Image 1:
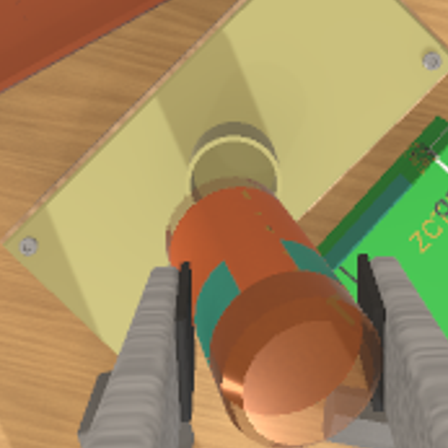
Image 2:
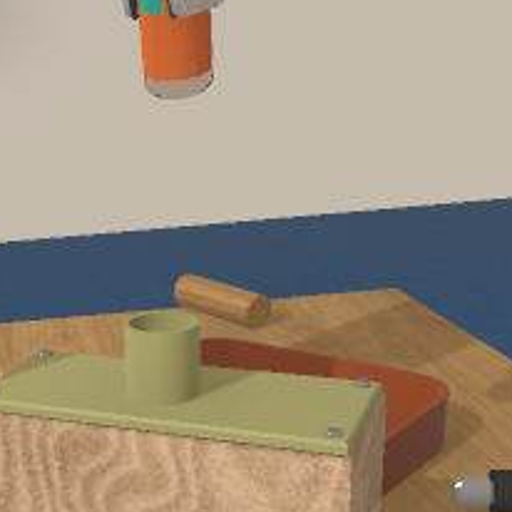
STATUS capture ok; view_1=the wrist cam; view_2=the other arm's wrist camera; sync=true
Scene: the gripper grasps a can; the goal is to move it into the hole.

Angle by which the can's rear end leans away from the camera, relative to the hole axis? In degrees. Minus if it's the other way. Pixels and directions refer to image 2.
-17

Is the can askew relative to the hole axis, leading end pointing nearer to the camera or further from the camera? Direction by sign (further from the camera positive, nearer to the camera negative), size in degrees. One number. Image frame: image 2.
17

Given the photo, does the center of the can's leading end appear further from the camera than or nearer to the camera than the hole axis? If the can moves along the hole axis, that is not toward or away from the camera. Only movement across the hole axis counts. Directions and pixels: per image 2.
further
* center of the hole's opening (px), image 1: [233, 184]
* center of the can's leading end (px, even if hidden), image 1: [224, 230]
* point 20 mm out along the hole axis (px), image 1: [233, 203]
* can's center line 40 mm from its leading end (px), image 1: [300, 367]
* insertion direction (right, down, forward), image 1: [-0.03, -0.07, 1.00]
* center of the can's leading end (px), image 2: [179, 88]
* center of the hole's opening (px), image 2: [161, 321]
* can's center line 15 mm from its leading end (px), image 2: [176, 39]
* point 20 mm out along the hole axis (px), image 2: [160, 261]
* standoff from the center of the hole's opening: 72 mm
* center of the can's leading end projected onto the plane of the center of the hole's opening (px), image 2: [182, 317]
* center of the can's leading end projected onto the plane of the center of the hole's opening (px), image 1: [227, 151]
